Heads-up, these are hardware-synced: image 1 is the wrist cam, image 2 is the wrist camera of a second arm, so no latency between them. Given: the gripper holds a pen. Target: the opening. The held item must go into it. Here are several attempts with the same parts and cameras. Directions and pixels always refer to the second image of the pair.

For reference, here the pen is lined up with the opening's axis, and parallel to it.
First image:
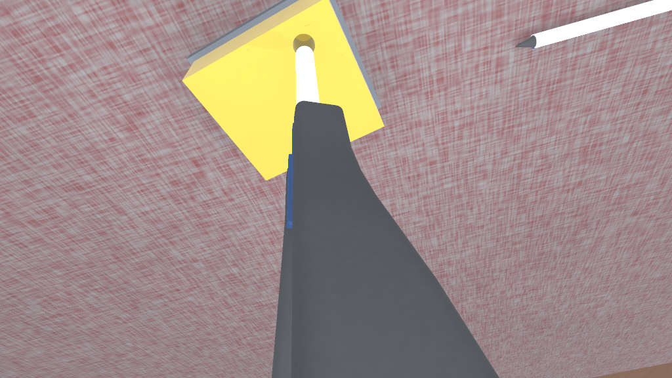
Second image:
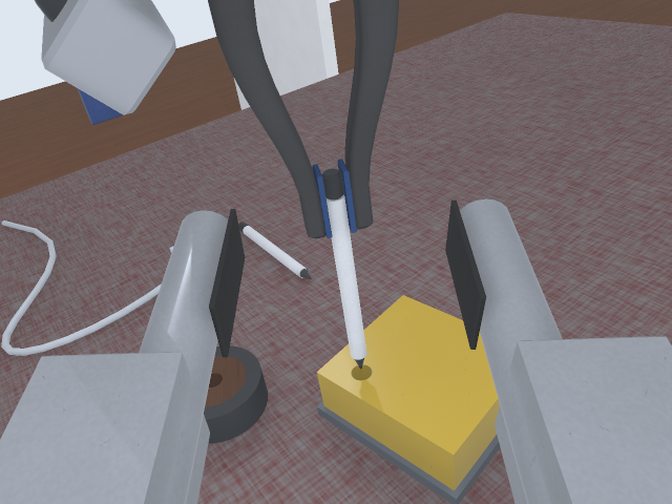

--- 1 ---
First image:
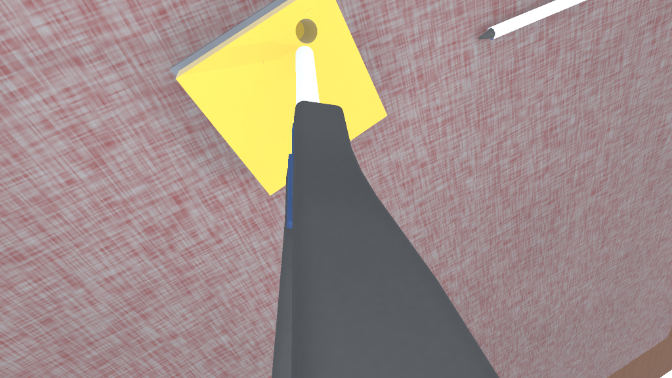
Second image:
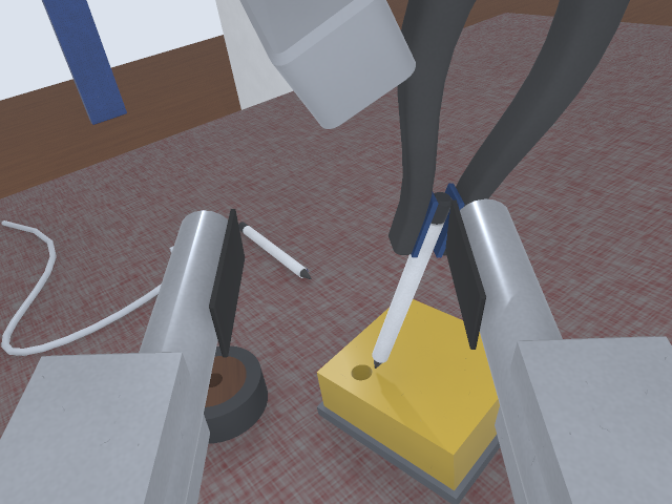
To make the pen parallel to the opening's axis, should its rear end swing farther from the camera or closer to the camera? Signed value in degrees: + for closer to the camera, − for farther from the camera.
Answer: -10
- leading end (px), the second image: (375, 368)
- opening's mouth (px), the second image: (361, 372)

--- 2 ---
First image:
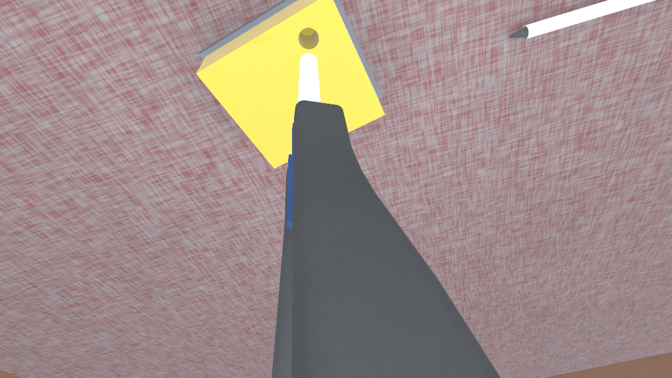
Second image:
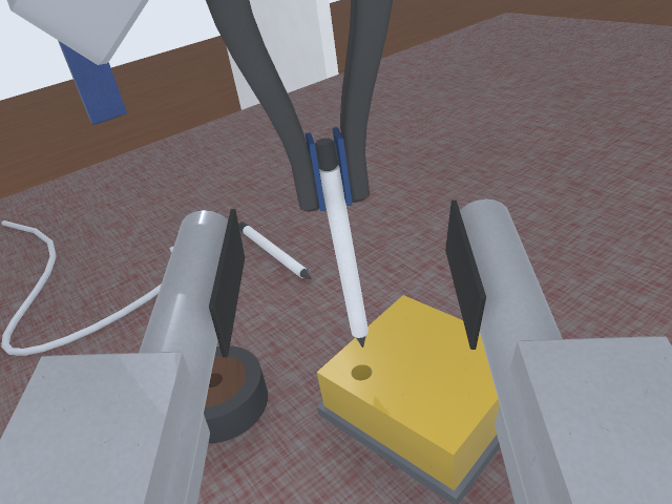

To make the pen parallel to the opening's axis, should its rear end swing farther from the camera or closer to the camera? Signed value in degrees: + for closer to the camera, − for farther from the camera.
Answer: -2
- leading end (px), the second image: (362, 346)
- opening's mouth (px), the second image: (361, 372)

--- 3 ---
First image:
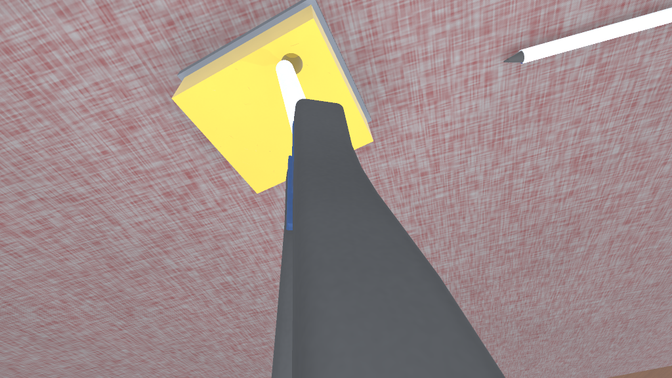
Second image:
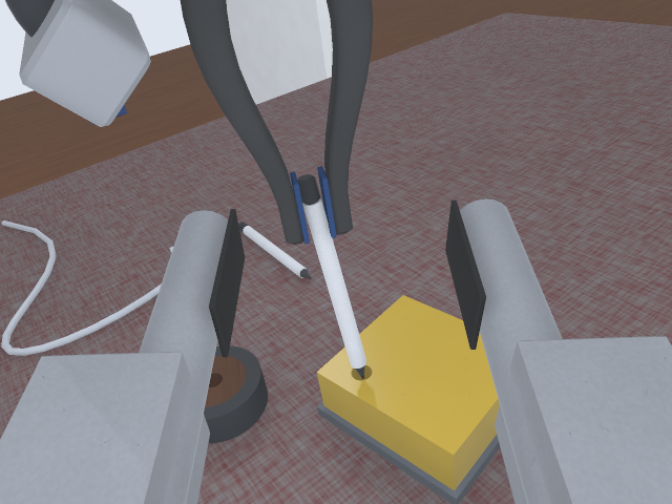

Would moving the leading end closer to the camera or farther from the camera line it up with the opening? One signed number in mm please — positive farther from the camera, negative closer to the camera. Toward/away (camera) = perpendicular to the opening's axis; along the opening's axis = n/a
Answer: 4.1

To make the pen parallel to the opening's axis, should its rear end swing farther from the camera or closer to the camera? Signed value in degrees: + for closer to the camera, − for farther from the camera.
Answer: 6
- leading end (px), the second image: (363, 378)
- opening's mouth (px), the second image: (361, 372)

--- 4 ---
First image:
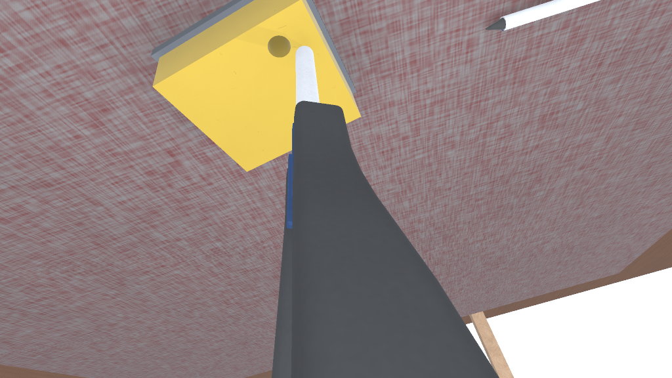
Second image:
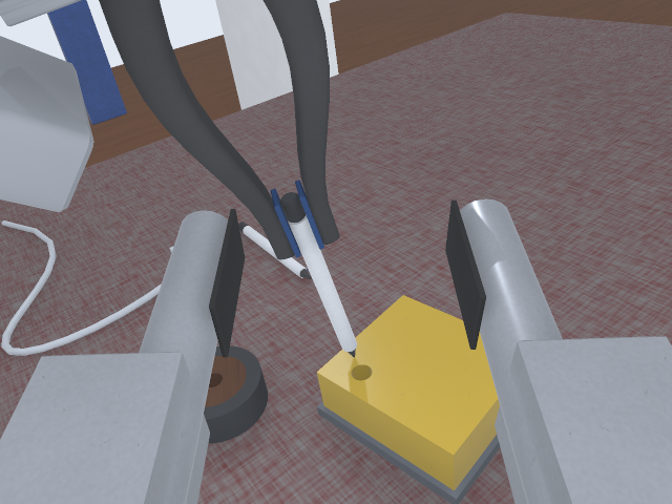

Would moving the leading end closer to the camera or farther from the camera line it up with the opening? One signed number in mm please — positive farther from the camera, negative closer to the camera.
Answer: -10.4

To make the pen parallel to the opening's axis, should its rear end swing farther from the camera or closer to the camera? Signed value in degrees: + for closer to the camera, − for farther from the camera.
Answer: -9
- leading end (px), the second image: (354, 356)
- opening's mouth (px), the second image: (361, 372)

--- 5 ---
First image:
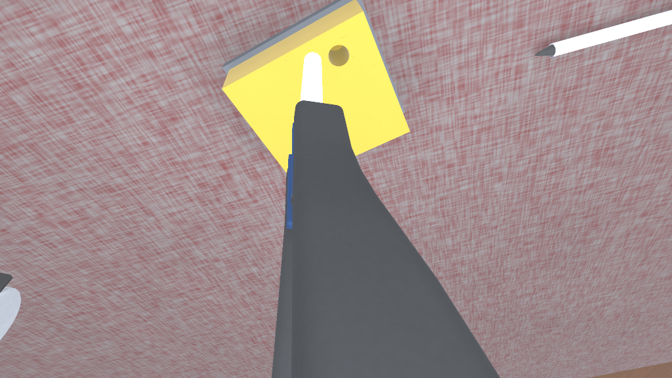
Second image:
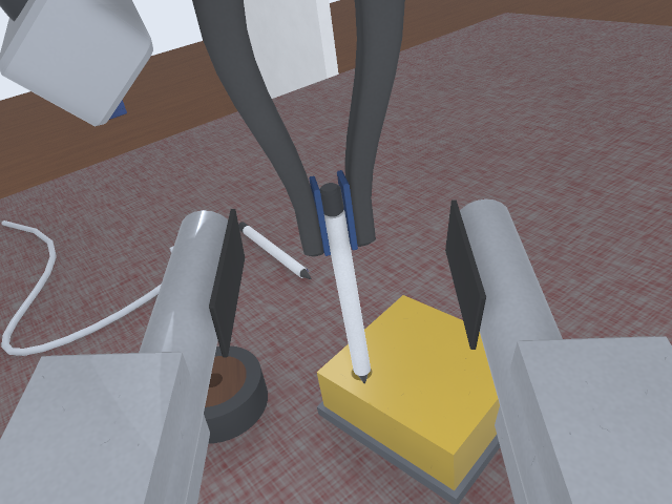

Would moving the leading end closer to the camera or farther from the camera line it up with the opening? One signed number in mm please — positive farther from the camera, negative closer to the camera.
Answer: 12.5

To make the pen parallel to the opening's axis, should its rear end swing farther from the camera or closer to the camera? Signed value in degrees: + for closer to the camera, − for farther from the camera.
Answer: -3
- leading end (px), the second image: (364, 383)
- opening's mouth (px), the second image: (361, 372)
